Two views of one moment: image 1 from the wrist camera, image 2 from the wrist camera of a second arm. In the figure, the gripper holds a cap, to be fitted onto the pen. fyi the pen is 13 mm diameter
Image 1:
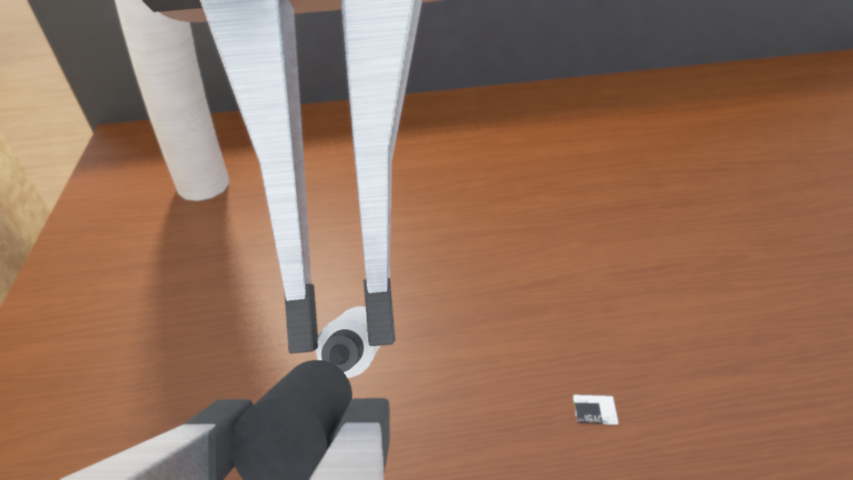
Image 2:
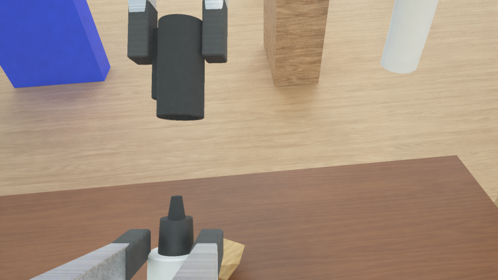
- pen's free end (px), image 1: (335, 358)
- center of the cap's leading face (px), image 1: (316, 395)
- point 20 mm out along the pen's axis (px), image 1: (323, 372)
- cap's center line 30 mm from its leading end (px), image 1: (287, 434)
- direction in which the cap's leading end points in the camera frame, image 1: [0.00, 0.01, 1.00]
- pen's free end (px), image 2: (176, 196)
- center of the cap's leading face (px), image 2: (180, 117)
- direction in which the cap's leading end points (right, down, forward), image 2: [0.00, 1.00, -0.06]
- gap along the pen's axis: 29 mm
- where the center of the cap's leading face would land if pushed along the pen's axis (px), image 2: (179, 194)
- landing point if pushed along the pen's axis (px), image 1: (335, 371)
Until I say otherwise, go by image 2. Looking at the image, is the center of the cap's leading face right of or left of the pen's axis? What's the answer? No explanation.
right
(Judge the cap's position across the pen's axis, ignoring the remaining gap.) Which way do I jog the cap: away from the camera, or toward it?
toward
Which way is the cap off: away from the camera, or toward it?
away
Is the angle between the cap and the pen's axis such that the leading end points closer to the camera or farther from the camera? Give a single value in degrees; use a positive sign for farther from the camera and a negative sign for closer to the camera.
-1
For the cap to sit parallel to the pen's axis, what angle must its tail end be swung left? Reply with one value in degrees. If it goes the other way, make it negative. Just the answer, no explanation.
0
